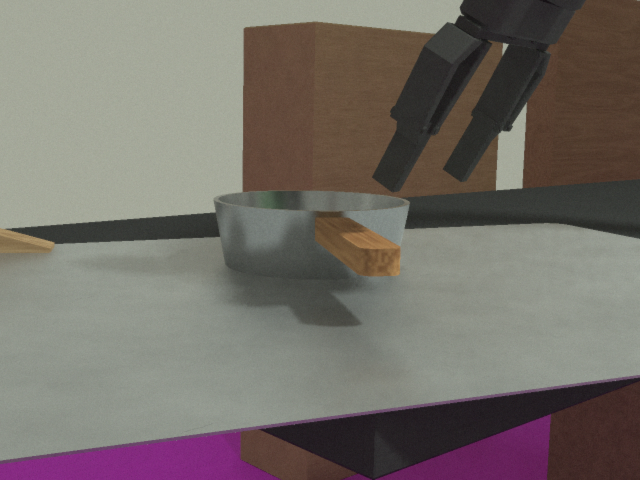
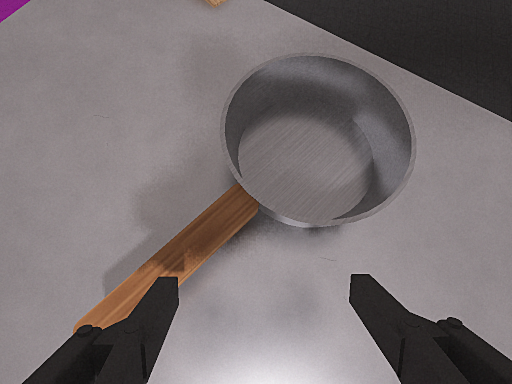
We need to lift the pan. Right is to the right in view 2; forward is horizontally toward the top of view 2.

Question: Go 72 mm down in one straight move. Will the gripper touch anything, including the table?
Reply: Yes
